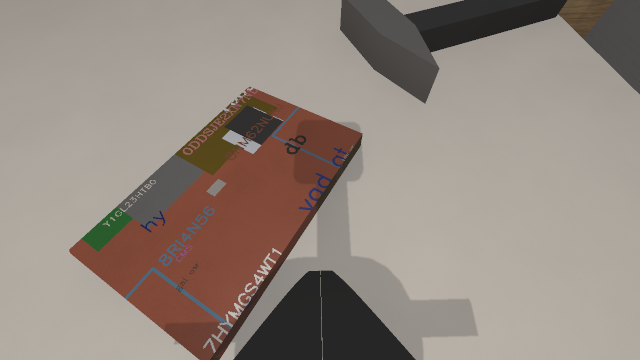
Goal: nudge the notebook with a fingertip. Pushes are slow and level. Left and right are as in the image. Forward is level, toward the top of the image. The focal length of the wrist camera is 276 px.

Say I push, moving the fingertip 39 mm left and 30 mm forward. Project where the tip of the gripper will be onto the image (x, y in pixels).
(242, 213)

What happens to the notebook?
It slides, and turns clockwise by about 10° (seen from above).
